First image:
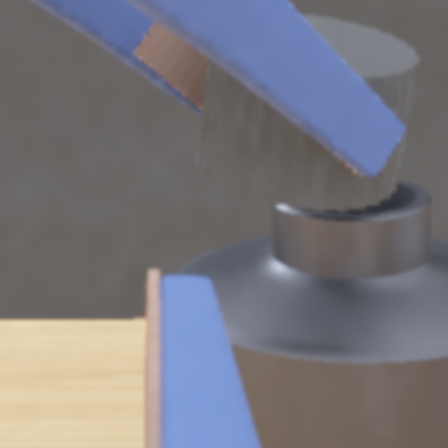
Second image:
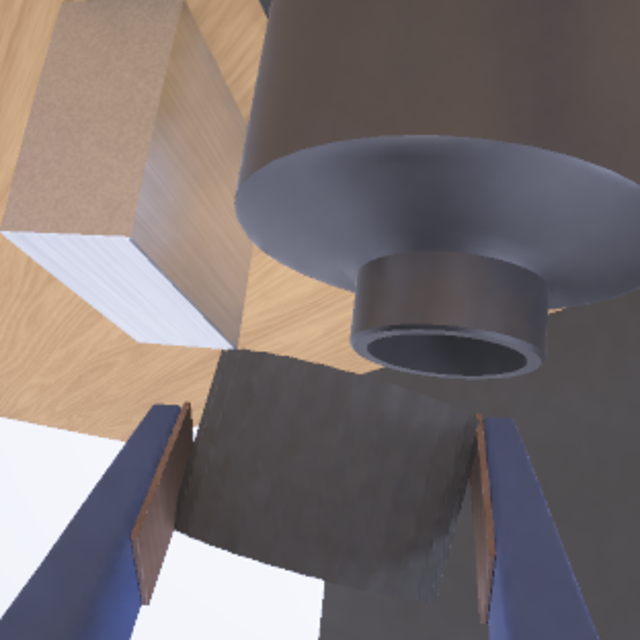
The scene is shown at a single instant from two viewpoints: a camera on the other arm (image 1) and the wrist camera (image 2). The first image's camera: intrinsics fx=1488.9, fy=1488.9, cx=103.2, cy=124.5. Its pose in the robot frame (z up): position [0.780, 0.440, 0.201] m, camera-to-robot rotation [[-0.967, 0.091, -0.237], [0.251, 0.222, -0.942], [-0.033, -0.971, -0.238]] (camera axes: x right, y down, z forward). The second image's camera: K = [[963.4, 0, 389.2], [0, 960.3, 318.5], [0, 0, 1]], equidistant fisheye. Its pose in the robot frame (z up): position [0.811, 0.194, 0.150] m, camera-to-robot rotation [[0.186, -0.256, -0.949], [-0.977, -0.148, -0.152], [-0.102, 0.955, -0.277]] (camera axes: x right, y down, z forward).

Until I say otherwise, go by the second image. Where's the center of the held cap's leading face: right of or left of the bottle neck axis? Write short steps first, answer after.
Leading end at (351, 391), bottle neck at (446, 356)
Gap along the axis ≈ 12.4 mm
Pushed straight on, it lands at (360, 310)
Its miss has a component of 90.2 px left
Scale that way ≈ 6.3 px/mm
Offset = 90.2 / 6.3 = 14.3 mm
Answer: left

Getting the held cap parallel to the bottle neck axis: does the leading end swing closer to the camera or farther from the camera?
farther

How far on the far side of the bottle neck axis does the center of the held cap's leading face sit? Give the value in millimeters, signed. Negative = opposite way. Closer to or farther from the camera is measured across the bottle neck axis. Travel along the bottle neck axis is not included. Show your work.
The second image: leading end at (351, 391), bottle neck at (446, 356)
The first image: leading end at (295, 169), bottle neck at (350, 194)
Let g be the gap along the axis, d the offset away from the second image's camera, and s the offset to the right in the second image
s ≈ -14.3 mm
In the second image it looks 6.3 mm out along the axis: 0.97 g + 0.25 d + 0.01 s = 6.3
In the first image it looks -10.7 mm across the axis (right is positive): 0.83 d - 0.56 s = -10.7
Solving: g = 12.5 mm, d = -22.5 mm
Answer: -22.5

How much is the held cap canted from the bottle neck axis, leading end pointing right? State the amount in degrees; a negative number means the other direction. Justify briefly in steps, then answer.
Leading end at (351, 391)
20 mm back along its center line: (313, 524)
If it were straight, that would be at (335, 528)
The difference has a component of 23.2 px left
At about 7.05 px/mm, that's 23.2 / 7.05 = 3.3 mm
Its tail end leans asin(3.3 / 20) = 9° that way, so its leading end points right
Answer: +9
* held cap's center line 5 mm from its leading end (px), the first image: (299, 145)
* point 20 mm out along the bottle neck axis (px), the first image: (351, 103)
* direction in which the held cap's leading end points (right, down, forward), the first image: [-0.10, 0.93, 0.35]
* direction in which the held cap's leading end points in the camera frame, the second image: [0.26, -0.94, 0.20]
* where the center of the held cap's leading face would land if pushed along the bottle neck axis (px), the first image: (295, 229)

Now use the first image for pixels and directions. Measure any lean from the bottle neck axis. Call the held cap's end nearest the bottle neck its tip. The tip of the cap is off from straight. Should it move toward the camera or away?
toward
